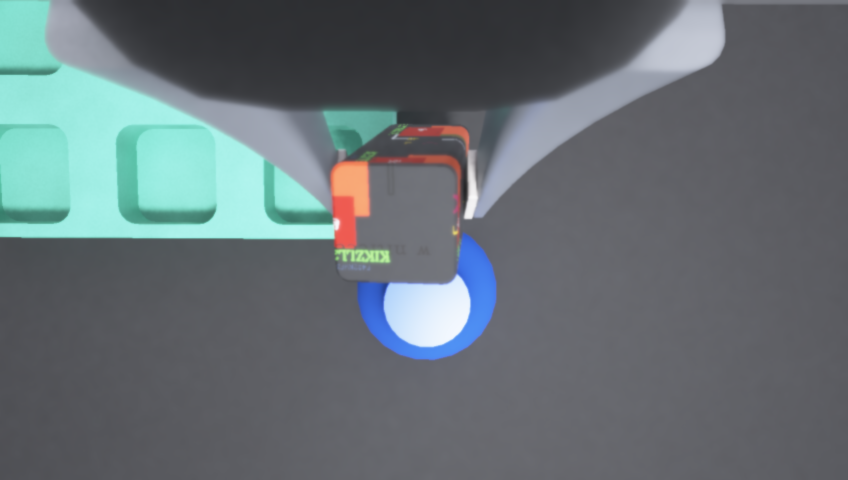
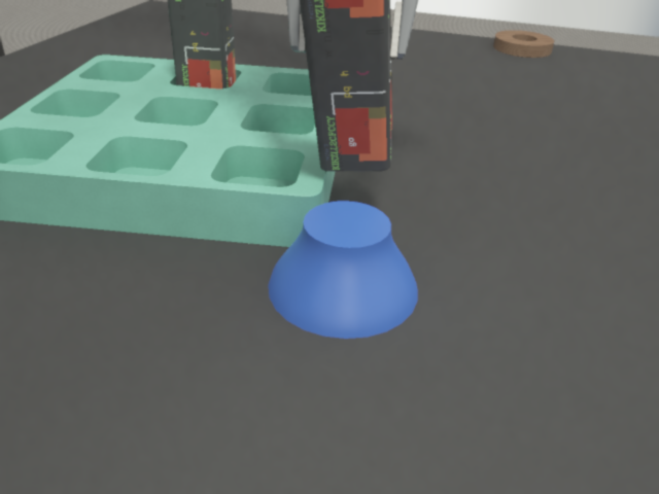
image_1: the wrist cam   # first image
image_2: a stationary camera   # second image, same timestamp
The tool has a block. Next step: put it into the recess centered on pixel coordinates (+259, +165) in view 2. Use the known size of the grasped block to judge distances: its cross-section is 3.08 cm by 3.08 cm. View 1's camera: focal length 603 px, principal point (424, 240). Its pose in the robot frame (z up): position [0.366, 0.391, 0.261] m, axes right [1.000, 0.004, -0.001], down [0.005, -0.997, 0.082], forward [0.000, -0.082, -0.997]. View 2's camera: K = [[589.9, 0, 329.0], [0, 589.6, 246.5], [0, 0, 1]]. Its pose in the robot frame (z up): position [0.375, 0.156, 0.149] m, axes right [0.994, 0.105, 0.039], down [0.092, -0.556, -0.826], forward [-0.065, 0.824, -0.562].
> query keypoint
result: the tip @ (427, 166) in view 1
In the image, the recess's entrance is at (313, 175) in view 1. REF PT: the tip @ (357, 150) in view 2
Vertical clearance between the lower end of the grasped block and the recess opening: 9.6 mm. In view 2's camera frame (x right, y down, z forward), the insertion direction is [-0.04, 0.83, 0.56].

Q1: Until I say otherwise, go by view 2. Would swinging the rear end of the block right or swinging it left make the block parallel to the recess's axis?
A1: Right

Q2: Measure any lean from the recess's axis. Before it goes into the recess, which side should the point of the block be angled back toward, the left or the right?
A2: It should be angled back toward the left.

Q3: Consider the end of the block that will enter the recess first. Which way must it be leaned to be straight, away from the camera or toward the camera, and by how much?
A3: Toward the camera, 11.9°

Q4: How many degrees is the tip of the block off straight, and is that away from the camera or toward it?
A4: 11.9°, away from the camera

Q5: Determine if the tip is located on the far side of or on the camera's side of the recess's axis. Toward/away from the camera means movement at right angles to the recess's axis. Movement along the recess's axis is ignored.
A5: Camera's side

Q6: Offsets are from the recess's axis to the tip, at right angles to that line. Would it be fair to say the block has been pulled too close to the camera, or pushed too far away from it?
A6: pulled

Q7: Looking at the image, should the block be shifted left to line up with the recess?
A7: Yes

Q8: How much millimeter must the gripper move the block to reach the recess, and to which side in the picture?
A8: 44 mm to the left
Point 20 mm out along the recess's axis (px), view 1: (302, 174)
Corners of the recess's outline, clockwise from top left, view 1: (262, 125), (362, 125), (363, 225), (264, 224)
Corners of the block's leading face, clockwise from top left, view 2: (328, 131), (390, 130), (388, 171), (321, 171)
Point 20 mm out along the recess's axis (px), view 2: (258, 124)
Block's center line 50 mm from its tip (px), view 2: (350, 46)
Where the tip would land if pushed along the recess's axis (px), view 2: (355, 169)
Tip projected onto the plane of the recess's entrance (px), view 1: (427, 167)

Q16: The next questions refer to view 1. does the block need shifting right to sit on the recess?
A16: no
